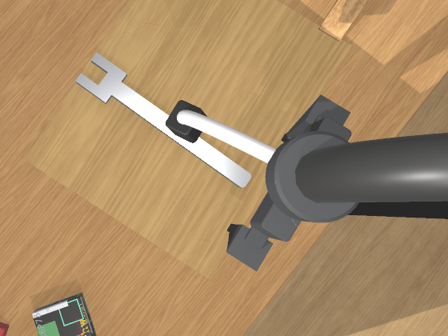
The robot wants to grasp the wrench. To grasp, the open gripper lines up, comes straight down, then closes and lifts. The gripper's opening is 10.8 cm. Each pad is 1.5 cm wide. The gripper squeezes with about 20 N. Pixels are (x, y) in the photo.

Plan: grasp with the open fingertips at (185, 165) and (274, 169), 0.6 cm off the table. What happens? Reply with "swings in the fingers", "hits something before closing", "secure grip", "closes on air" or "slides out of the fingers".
swings in the fingers
